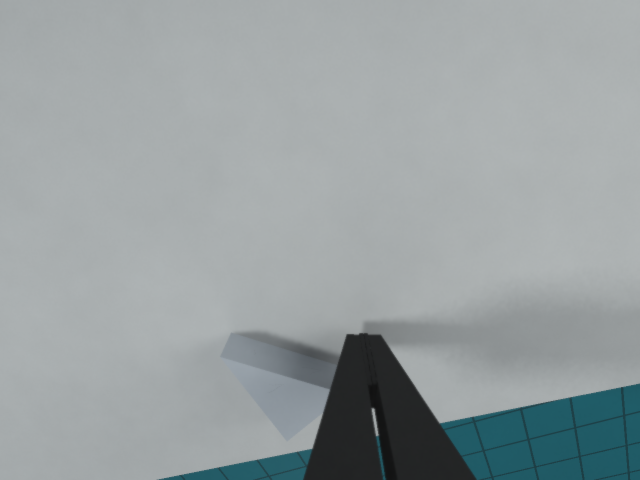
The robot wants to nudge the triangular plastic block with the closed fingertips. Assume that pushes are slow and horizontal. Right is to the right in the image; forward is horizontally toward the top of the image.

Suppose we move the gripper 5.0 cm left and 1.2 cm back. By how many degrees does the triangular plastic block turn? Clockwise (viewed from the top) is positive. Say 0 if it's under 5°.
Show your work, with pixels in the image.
The push goes from (362, 343) to (269, 360).
In the image, it goes mostly left.
The center of mass is at (287, 385).
The push's line passes above the center of mass.
Pushing left, above the center of mass, turns it counterclockwise.
Answer: -21
